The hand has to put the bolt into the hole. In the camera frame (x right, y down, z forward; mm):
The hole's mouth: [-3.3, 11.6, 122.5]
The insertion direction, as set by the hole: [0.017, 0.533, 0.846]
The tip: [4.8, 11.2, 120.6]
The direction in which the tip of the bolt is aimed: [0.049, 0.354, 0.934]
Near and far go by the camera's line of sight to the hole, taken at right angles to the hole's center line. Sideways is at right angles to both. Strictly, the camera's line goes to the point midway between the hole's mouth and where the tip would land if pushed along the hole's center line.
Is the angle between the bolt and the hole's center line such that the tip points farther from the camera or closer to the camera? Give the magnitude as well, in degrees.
Farther, 11°
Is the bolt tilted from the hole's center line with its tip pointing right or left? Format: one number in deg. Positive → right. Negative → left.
2
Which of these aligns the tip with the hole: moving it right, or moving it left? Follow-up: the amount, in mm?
Left, 8.1 mm
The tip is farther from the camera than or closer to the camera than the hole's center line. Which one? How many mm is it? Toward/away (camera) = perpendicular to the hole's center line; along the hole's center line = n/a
Closer, 0.8 mm
